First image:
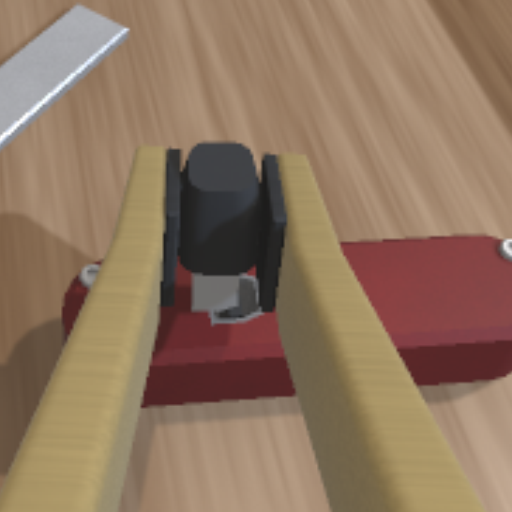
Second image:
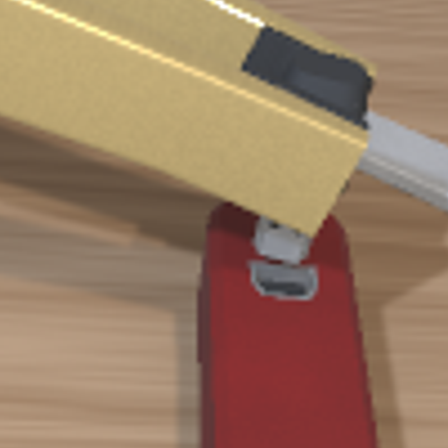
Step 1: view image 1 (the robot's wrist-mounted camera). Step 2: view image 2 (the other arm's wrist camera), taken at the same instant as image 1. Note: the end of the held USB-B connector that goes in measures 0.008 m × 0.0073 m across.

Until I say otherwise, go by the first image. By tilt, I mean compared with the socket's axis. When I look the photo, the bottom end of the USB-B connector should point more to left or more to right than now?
left
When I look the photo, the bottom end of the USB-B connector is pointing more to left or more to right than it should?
right
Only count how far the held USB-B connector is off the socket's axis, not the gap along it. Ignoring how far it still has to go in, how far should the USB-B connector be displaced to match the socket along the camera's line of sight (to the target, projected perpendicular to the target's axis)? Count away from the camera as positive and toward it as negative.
+1.9 mm
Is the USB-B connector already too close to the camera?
Yes
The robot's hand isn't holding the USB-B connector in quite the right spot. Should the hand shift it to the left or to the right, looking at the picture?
It should shift it to the right.
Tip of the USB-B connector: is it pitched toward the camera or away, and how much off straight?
Toward, 5°
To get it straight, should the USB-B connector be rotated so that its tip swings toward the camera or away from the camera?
Away from the camera
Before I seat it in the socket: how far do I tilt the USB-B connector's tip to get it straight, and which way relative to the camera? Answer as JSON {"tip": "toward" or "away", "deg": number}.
{"tip": "away", "deg": 5}
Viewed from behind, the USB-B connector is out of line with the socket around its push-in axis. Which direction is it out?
Clockwise
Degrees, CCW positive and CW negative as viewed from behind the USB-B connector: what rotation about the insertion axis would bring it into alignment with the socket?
8°
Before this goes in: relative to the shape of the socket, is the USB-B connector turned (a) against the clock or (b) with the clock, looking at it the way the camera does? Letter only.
b
